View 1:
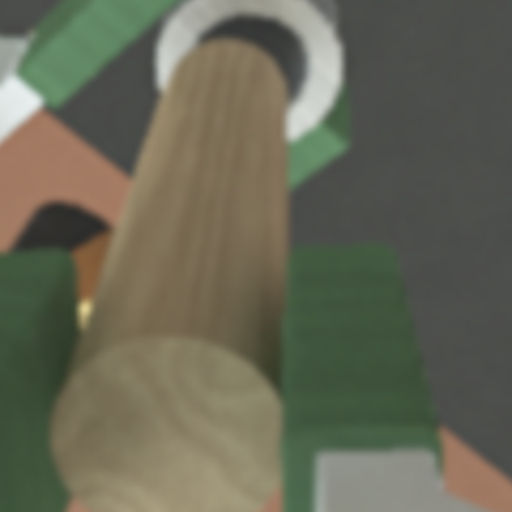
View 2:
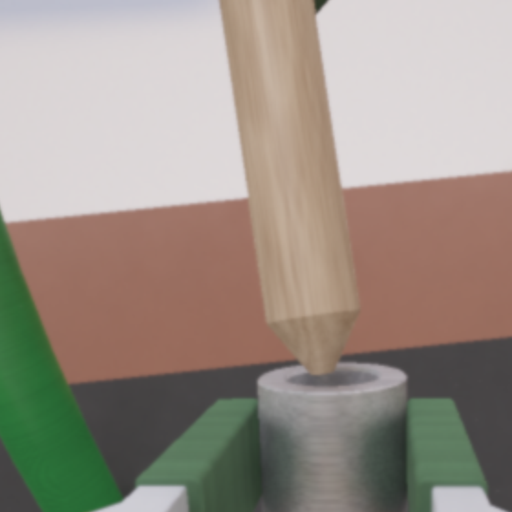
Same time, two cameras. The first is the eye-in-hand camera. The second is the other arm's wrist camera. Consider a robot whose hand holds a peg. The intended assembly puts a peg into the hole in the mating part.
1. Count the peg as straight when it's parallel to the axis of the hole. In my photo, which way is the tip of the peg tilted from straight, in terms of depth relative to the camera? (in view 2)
Toward the camera

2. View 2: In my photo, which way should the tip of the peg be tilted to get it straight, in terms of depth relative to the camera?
Away from the camera

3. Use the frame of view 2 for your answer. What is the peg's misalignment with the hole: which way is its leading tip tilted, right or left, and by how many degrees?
Right, 7 degrees

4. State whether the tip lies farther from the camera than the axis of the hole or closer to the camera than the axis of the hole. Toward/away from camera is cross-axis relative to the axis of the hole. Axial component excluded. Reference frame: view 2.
closer

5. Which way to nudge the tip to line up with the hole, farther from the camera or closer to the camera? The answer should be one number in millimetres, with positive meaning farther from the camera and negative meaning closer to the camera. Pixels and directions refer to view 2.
2.9
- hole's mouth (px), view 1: (249, 70)
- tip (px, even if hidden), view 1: (229, 77)
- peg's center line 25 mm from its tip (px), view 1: (222, 123)
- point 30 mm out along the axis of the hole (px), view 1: (248, 156)
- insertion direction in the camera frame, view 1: [0.00, -0.46, 0.89]
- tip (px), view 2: (322, 373)
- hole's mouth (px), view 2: (332, 375)
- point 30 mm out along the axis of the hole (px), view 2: (329, 241)
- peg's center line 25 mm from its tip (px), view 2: (305, 261)
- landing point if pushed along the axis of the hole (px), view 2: (322, 378)
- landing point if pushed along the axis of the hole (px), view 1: (229, 74)
